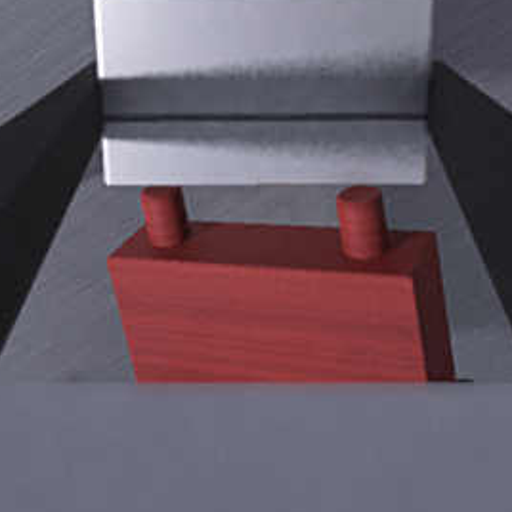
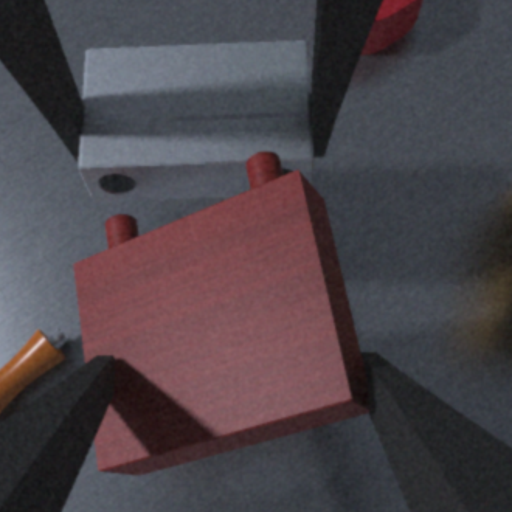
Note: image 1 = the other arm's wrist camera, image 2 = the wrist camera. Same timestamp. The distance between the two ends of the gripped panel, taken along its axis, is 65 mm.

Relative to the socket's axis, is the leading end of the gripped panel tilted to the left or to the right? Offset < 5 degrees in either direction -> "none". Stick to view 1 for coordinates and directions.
Left

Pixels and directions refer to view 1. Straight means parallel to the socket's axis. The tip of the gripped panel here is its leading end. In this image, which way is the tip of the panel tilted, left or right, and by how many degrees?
Left, 10 degrees

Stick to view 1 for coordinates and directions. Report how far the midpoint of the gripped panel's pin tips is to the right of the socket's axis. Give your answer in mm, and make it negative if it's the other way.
-2.3

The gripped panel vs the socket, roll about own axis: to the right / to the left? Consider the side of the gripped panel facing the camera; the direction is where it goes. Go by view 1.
Left

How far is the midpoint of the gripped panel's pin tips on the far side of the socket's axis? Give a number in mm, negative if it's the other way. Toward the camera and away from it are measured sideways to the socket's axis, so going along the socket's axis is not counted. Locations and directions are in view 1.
-1.8

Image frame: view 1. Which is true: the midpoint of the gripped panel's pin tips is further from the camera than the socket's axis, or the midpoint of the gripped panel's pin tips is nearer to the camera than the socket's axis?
Nearer

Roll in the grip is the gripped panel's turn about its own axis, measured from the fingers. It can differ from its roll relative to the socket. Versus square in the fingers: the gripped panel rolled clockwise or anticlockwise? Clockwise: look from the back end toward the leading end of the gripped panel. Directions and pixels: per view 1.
Anticlockwise
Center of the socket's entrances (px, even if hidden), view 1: [265, 168]
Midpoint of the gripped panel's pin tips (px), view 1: [253, 190]
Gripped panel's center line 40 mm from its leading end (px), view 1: [289, 373]
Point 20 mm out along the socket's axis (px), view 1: [266, 264]
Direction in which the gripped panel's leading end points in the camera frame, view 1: [-0.18, -0.95, -0.27]
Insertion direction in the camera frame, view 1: [-0.01, -0.96, -0.27]
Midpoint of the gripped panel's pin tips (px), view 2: [188, 191]
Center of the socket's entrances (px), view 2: [198, 181]
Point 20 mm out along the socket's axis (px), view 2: [197, 253]
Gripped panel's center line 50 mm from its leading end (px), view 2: [222, 380]
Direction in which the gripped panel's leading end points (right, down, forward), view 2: [-0.18, -0.94, 0.29]
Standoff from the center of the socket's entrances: 3.8 mm
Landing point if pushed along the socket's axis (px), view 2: [188, 178]
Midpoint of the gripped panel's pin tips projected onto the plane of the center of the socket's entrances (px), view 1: [253, 171]
